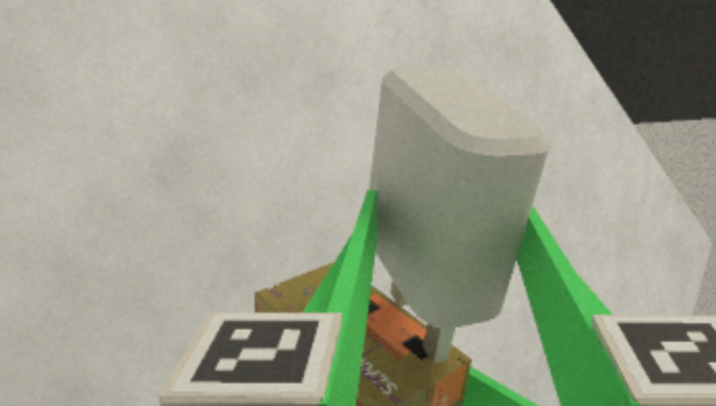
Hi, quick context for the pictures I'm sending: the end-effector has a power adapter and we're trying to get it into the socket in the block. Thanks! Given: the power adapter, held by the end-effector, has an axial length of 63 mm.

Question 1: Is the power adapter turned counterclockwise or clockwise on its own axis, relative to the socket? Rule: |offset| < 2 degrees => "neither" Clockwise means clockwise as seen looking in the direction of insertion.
Clockwise
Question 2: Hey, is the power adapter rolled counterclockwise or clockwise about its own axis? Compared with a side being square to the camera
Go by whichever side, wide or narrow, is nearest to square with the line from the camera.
Counterclockwise
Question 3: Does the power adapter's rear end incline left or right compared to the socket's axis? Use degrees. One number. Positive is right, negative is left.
3
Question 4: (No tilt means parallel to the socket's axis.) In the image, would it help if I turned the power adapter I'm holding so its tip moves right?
Yes
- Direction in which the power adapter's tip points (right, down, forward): [-0.16, 0.84, 0.52]
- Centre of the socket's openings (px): [390, 324]
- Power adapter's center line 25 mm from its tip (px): [432, 248]
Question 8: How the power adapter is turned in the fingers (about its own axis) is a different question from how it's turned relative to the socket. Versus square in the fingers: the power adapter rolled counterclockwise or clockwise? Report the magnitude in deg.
24 degrees counterclockwise
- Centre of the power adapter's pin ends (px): [416, 325]
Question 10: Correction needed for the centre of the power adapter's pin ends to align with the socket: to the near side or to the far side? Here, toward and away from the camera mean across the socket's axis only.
Far side
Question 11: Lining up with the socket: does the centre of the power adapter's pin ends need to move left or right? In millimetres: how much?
7.0 mm left
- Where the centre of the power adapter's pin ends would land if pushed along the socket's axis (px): [416, 331]
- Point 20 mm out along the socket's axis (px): [397, 262]
